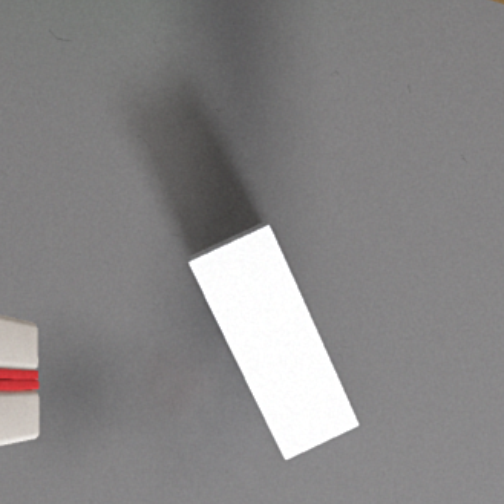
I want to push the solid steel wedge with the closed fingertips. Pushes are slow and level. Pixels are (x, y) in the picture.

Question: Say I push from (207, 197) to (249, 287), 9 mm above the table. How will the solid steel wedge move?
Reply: It slides along with almost no turn.
